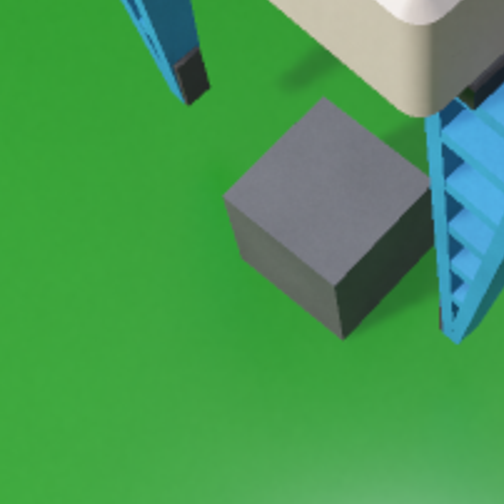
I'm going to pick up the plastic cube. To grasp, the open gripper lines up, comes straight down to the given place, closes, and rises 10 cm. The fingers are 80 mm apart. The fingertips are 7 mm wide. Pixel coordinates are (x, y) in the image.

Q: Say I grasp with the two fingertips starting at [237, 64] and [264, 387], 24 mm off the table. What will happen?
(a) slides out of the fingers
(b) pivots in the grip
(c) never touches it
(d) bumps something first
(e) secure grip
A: a
